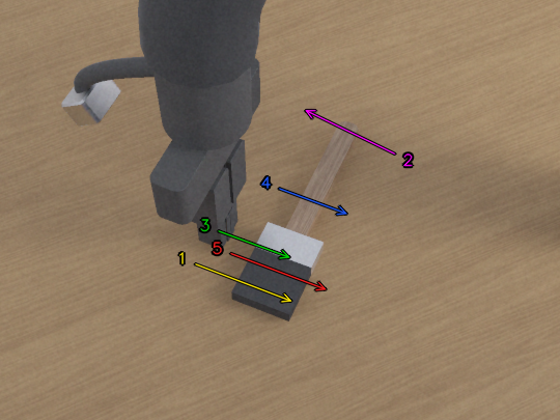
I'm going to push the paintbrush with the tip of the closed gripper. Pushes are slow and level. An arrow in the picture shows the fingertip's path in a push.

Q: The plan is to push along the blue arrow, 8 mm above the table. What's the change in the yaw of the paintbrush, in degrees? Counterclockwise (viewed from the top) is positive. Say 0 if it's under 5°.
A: -33
